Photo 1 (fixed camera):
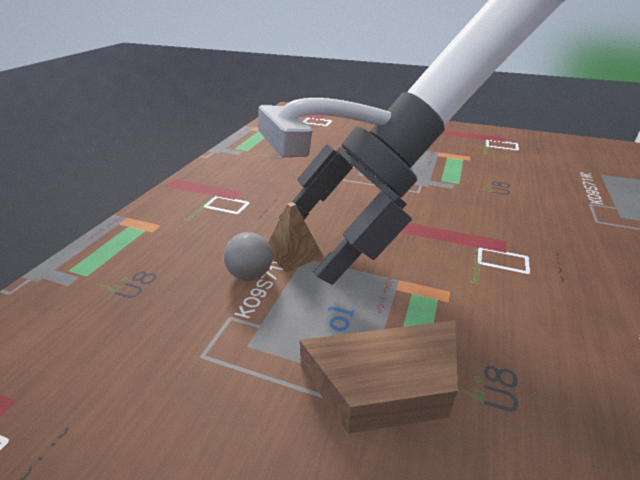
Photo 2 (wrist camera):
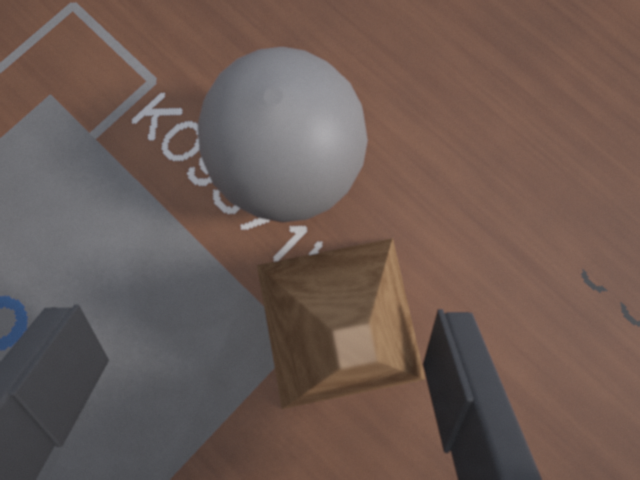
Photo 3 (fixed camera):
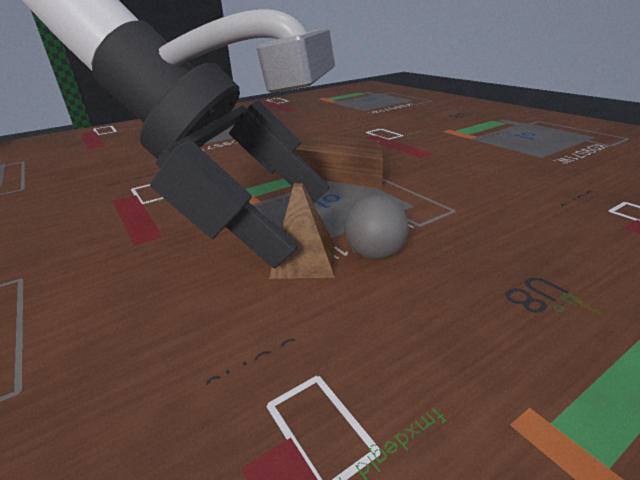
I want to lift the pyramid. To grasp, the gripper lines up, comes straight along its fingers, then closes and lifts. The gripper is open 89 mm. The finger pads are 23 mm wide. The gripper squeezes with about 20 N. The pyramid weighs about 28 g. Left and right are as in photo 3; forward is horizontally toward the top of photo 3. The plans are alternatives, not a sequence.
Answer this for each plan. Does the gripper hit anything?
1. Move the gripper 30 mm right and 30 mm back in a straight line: No
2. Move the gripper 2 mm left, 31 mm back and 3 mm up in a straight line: No
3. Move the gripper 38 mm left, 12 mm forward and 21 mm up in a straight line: No
